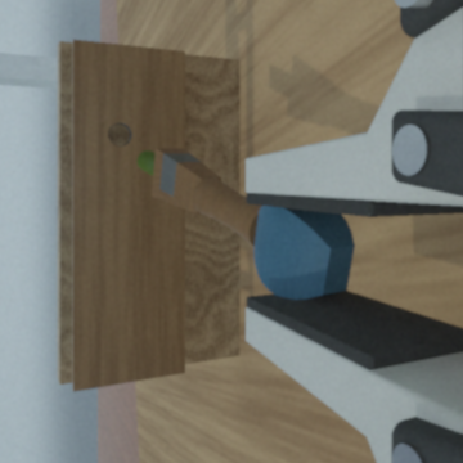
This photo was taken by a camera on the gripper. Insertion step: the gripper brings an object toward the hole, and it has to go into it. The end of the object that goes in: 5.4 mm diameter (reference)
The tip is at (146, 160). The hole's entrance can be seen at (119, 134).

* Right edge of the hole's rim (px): (131, 135)
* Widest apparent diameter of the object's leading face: 21 px
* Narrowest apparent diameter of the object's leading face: 19 px
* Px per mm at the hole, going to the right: 3.7
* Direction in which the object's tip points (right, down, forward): [-0.58, -0.25, 0.77]
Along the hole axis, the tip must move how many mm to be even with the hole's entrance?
Hard to tell when looking along the axis: roughly 6 to 23 mm. A side view would settle it.
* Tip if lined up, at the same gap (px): (129, 131)
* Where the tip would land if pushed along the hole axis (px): (135, 161)
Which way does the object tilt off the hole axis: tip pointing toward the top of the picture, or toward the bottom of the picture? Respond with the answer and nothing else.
Up
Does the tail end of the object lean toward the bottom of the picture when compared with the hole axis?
Yes
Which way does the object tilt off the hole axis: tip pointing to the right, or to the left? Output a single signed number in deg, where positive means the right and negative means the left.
-9
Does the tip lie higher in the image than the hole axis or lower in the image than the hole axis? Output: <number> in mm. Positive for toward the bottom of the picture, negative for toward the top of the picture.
7.2
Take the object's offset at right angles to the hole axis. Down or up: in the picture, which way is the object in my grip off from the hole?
down
